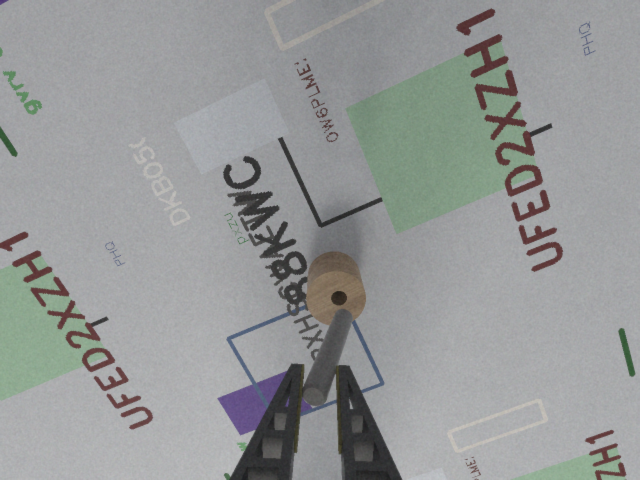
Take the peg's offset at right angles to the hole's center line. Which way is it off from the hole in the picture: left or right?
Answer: Right
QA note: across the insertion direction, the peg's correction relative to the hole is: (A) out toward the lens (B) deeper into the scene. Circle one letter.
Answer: B
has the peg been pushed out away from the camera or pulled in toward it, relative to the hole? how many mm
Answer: pulled in toward the camera, 11 mm
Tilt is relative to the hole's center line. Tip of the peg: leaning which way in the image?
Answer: Right
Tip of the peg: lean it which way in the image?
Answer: Left
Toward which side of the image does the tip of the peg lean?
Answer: Right
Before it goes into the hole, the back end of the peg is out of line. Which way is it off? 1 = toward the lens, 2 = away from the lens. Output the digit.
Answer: 1
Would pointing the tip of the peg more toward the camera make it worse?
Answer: No
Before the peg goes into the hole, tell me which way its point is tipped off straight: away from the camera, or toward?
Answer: Away
